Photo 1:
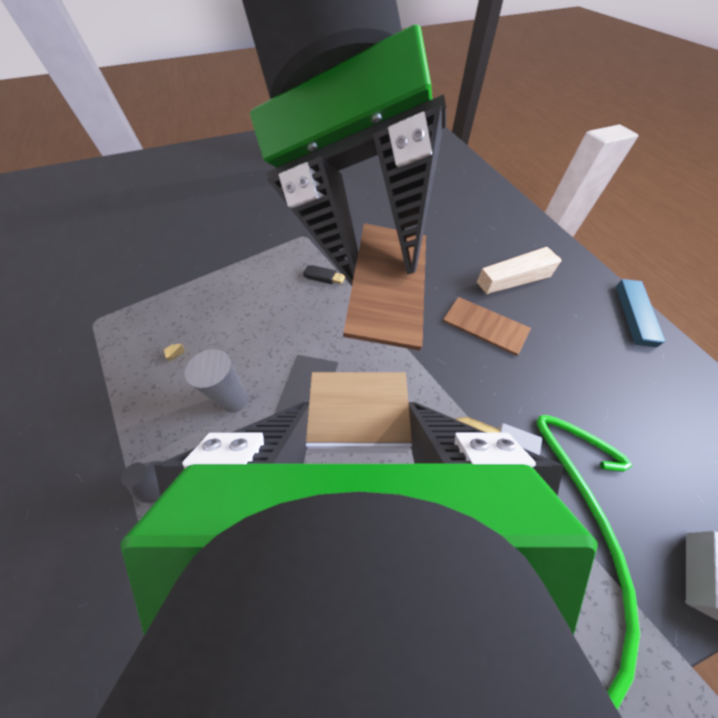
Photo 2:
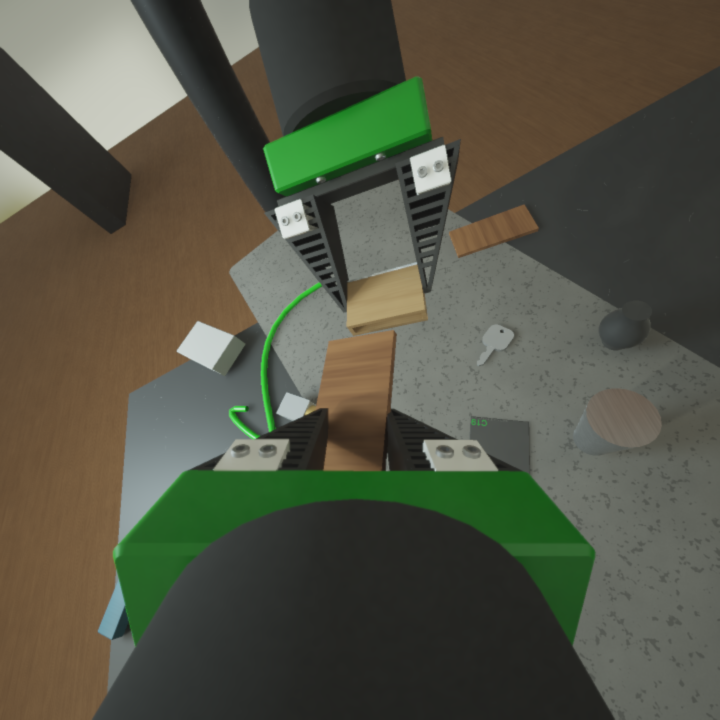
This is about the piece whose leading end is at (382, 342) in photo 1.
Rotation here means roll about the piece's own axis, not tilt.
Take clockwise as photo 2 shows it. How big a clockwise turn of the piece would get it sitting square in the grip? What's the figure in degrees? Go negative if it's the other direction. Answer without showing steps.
+28.6
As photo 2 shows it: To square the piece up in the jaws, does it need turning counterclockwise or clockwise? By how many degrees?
clockwise, 28.6 degrees
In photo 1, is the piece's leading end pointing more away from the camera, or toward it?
toward
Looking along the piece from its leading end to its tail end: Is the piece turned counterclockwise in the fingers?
no
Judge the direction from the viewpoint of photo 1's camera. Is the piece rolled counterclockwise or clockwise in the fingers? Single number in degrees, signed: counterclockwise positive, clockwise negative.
-28.6
